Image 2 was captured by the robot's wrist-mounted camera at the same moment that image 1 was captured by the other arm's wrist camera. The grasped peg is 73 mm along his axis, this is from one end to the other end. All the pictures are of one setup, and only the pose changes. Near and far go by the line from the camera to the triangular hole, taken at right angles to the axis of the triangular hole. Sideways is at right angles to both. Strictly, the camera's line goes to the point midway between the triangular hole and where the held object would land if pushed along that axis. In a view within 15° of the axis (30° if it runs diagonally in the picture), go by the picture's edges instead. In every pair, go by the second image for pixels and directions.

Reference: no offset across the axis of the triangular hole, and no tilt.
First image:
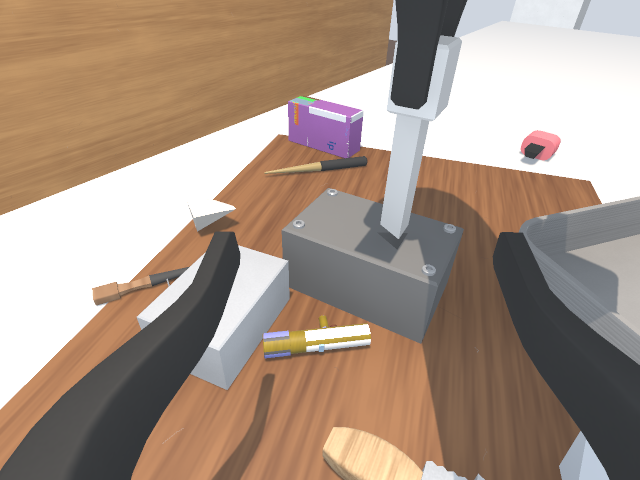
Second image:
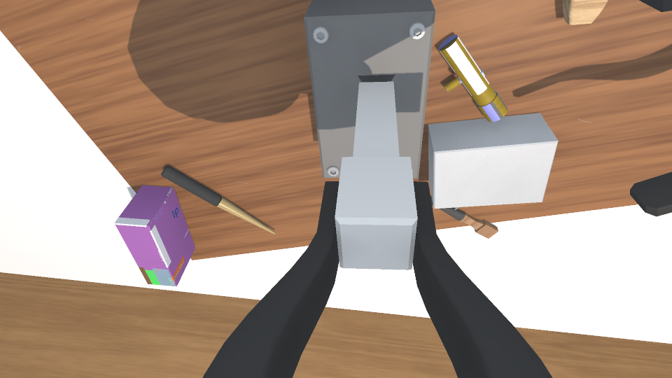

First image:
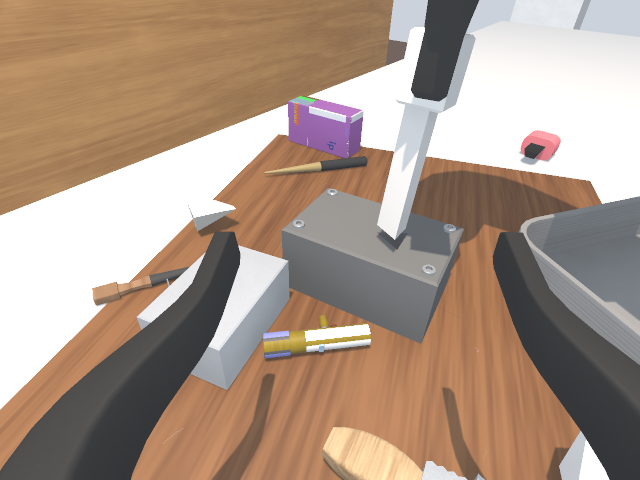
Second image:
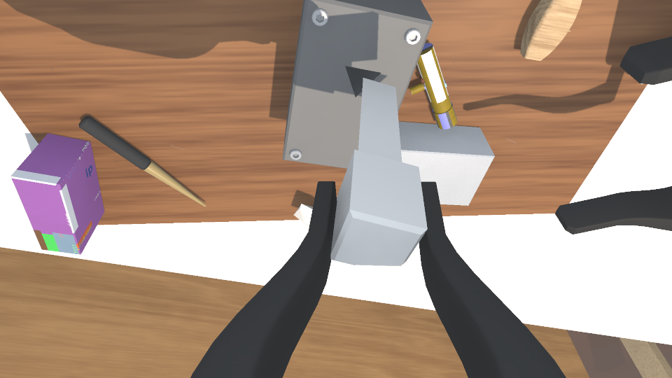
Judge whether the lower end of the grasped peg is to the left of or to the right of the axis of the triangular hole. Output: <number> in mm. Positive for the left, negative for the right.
-5
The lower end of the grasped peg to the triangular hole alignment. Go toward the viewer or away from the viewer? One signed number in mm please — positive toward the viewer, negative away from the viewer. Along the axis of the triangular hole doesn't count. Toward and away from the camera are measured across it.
2
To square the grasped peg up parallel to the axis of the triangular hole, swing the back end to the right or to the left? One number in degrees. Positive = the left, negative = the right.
-6
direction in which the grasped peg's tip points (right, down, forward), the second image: [0.08, -0.66, 0.75]

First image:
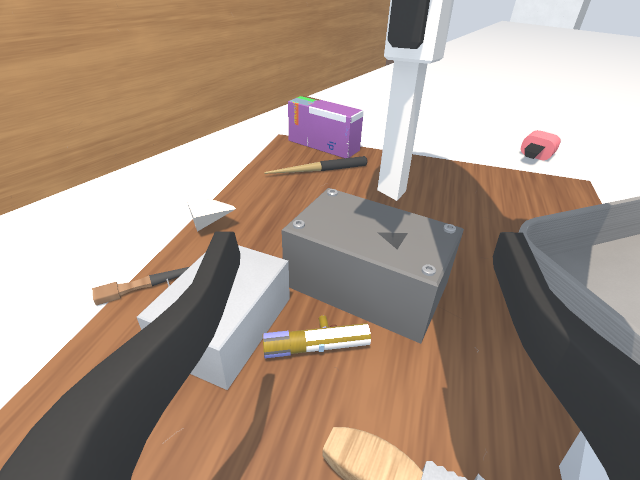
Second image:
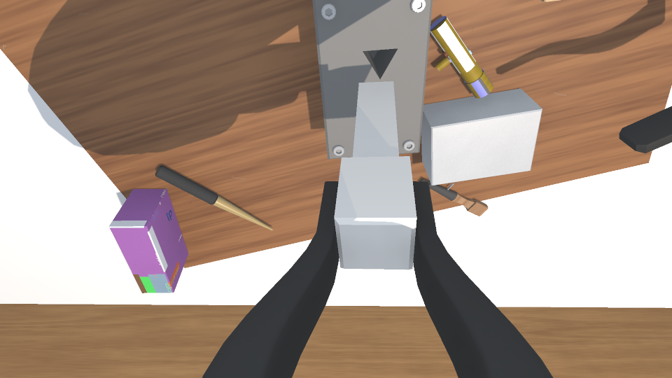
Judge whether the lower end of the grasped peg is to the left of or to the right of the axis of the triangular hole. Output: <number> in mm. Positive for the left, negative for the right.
5
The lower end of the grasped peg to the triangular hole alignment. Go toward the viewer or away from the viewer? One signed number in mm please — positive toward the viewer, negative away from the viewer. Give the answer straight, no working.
3
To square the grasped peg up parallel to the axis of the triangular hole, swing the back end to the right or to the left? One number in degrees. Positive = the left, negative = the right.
-7
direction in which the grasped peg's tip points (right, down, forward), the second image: [0.08, -0.66, 0.75]

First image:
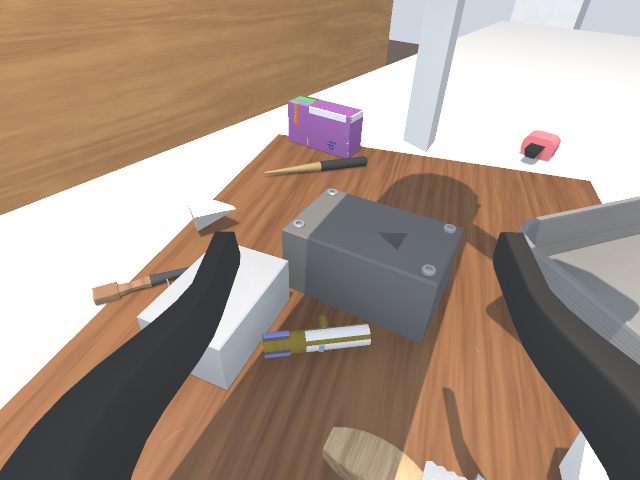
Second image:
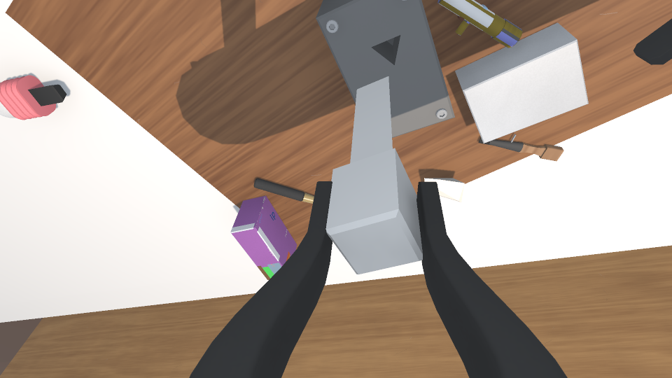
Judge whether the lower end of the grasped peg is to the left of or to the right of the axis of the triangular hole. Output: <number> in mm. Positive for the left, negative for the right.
5
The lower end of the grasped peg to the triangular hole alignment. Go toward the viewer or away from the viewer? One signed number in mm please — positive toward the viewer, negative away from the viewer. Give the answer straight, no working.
-1
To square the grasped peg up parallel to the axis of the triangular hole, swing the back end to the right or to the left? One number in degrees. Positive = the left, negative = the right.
0
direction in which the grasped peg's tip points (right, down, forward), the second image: [0.08, -0.66, 0.75]

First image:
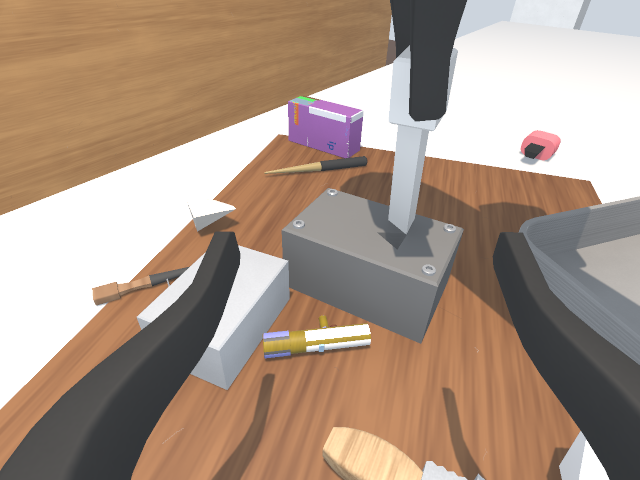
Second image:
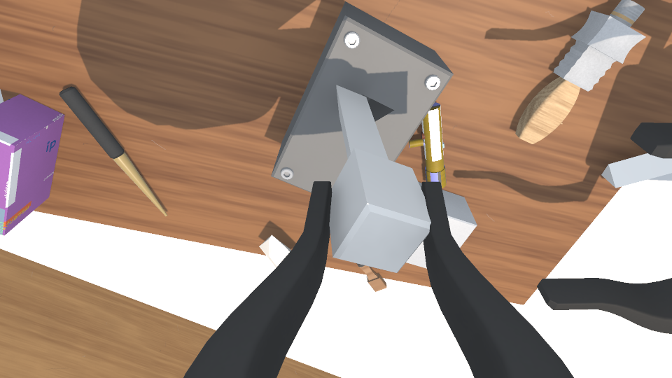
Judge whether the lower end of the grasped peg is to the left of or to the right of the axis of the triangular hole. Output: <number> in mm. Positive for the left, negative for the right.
9
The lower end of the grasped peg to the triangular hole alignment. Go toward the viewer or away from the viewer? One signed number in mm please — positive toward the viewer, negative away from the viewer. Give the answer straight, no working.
-6
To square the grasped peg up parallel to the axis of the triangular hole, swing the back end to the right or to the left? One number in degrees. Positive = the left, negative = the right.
6
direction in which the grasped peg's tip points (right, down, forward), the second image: [-0.08, -0.61, 0.79]

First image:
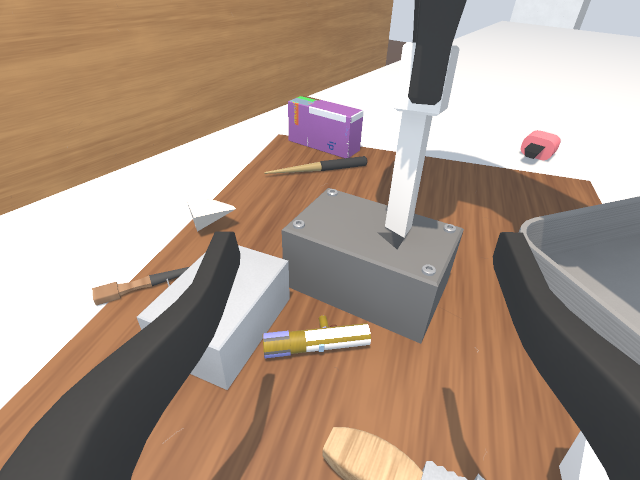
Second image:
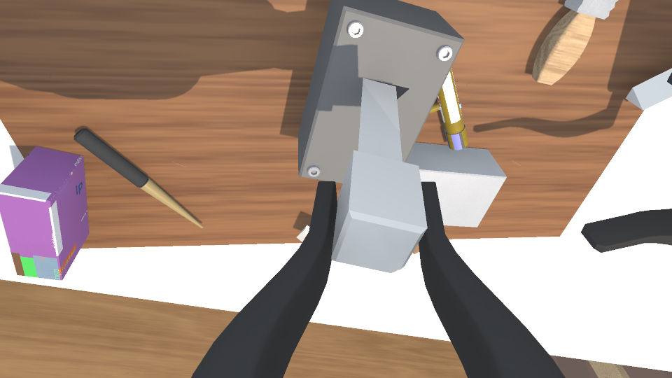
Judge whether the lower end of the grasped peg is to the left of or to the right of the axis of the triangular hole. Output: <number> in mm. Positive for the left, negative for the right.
4
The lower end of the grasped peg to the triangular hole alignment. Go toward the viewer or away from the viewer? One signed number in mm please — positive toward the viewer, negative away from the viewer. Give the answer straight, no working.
-4
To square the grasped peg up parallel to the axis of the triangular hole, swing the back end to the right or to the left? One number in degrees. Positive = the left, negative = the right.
-9
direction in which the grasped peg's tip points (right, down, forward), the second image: [0.08, -0.66, 0.75]
